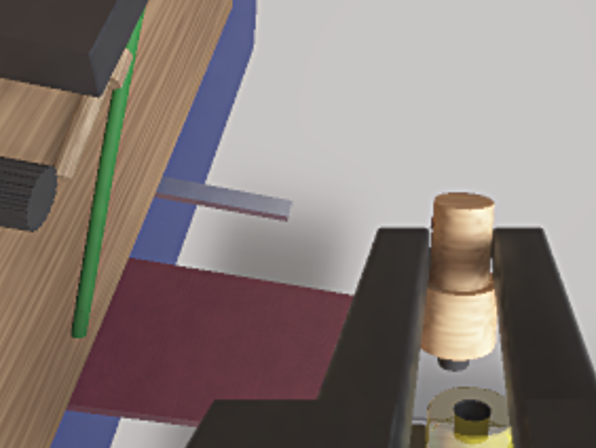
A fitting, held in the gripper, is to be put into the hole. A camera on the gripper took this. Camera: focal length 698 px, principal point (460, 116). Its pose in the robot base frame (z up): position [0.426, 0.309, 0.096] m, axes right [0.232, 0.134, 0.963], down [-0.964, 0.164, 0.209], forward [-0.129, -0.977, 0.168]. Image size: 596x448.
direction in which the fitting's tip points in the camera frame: [-0.06, 0.98, 0.16]
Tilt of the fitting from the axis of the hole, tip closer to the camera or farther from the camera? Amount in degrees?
0°
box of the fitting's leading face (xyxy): [437, 355, 469, 371]
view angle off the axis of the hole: 58°
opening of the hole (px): (472, 410)
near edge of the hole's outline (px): (472, 420)
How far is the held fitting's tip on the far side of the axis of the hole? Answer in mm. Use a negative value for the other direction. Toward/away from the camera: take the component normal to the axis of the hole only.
1
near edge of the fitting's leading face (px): (452, 371)
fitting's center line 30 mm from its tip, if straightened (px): (463, 231)
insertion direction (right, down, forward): [-0.07, 0.99, 0.16]
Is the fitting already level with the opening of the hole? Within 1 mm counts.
no
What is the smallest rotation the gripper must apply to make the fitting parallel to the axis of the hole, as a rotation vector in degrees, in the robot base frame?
[0, -1, 0]
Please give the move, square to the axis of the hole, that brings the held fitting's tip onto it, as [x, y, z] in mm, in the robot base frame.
[0.8, 2.0, 4.6]
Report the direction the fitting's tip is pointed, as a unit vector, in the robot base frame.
[-0.98, -0.01, 0.17]
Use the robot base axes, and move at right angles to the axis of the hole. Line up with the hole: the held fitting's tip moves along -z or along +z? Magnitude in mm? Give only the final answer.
+z, 5 mm
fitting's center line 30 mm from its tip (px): (462, 231)
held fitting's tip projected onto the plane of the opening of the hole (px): (450, 405)
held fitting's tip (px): (453, 363)
